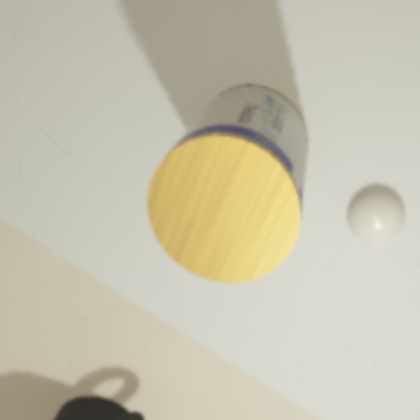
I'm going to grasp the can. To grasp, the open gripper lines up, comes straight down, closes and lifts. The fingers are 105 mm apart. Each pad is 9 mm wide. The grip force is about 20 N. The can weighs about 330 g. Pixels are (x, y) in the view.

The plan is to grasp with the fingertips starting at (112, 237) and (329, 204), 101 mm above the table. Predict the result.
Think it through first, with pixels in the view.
Way in: clear.
The fingers overlap it by 21 mm from their tips.
Width at the pads: 65 mm
Once gripped, the pads press on it about 10° from head-on.
Weight: about 330 g
Center of mass: (241, 173), 10 mm horizontally from the middle of where it's gripped
The pads can hold that.
Answer: It's held firmly, and lifts cleanly.
